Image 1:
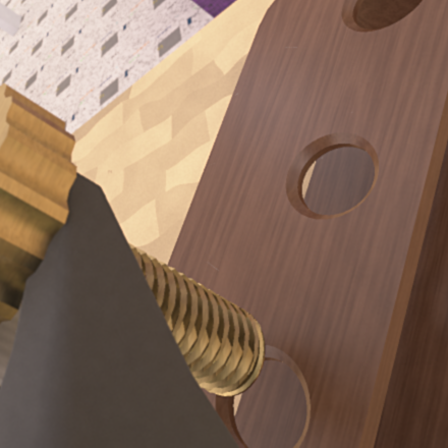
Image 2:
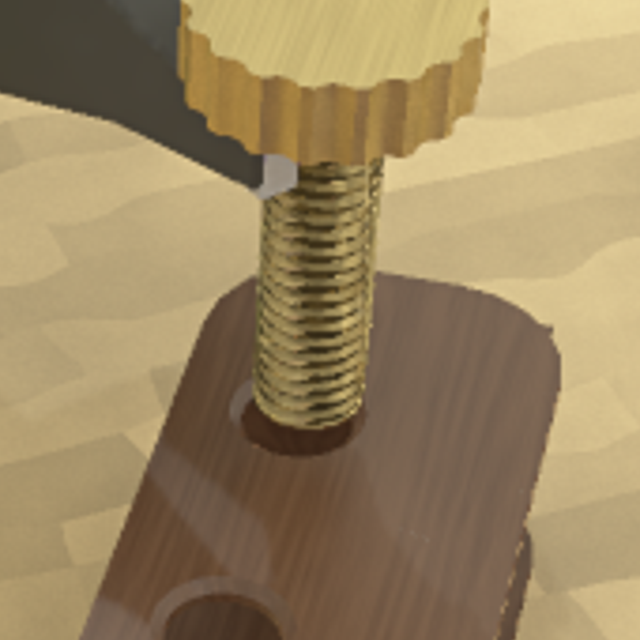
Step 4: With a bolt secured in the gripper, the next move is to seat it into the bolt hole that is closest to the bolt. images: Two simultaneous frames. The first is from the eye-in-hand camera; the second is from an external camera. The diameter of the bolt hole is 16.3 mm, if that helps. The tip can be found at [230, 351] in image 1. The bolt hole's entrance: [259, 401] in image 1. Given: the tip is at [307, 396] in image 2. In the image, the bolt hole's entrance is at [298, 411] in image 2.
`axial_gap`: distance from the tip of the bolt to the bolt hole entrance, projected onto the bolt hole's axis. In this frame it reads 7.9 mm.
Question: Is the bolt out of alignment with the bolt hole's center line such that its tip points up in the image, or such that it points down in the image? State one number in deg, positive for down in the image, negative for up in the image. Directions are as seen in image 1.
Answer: 0
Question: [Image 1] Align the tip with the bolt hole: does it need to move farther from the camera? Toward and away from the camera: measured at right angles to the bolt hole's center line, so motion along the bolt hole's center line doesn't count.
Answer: No
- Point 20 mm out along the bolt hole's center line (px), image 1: [180, 361]
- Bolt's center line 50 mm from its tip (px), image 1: [9, 233]
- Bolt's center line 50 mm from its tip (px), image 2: [328, 93]
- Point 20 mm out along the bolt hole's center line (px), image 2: [305, 301]
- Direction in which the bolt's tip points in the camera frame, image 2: [0.01, 0.65, 0.76]
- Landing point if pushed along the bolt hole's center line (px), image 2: [304, 438]
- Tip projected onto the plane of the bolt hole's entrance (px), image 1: [259, 366]
